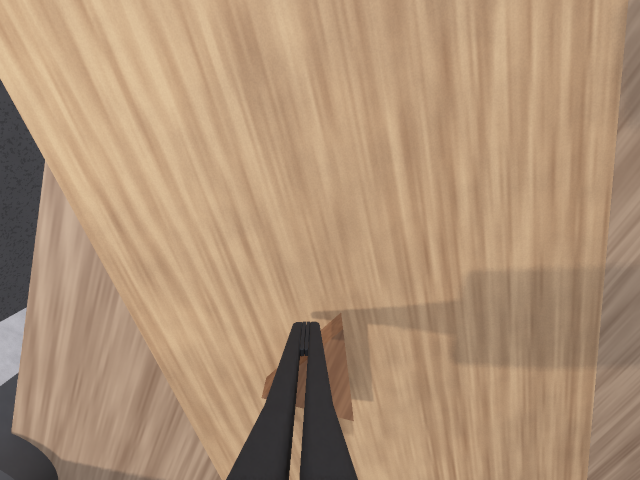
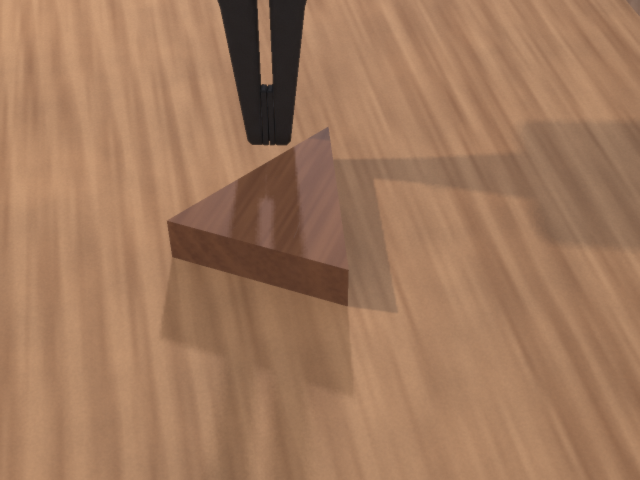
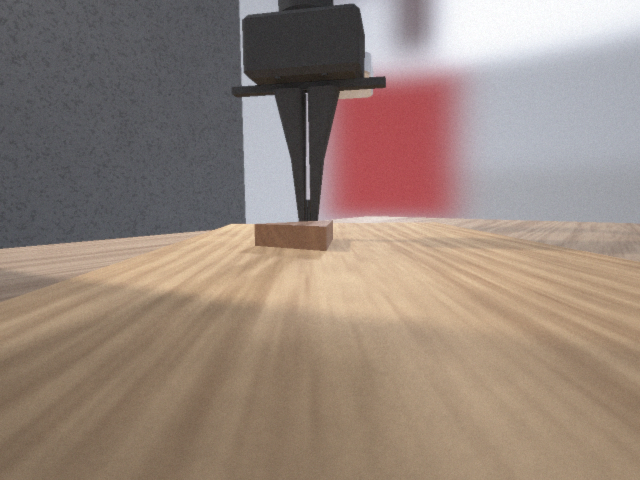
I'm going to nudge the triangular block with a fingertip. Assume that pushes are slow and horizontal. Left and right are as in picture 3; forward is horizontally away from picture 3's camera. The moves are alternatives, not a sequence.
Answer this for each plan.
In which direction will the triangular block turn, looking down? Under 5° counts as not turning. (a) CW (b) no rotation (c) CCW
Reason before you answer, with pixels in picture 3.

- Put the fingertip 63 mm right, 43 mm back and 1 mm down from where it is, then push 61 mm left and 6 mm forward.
Center of mass: [305, 234]
Path: [400, 233] to [310, 233]
The line of the push goes through the center of mass.
That leaves almost no lever to turn it.
Answer: b

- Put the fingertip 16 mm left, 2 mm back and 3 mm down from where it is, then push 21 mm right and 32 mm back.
Center of mass: [305, 234]
Path: [287, 231] to [314, 235]
Looking along the push, its line passes 7 mm left of the center of mass.
Pushing on the left turns it clockwise.
Answer: a

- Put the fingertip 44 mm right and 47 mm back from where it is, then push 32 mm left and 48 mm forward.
Center of mass: [305, 234]
Path: [372, 232] to [323, 226]
Looking along the push, its line passes 32 mm right of the center of mass.
Pushing on the right turns it counterclockwise.
Answer: c

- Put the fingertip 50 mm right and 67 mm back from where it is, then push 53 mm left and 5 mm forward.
Center of mass: [305, 234]
Path: [386, 235] to [300, 235]
Looking along the push, its line passes 25 mm left of the center of mass.
Pushing on the left turns it clockwise.
Answer: a

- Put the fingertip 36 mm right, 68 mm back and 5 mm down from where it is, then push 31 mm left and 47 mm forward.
Center of mass: [305, 234]
Path: [364, 244] to [314, 236]
Looking along the push, its line passes 14 mm right of the center of mass.
Pushing on the right turns it counterclockwise.
Answer: c

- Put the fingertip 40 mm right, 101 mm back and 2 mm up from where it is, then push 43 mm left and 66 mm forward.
Center of mass: [305, 234]
Path: [378, 238] to [301, 228]
Looking along the push, its line passes 1 mm left of the center of mass.
The fingertip meets that side 51° from head-on, so it slides along it, and the force ends up left of the center of mass.
That turns it clockwise.
Answer: a
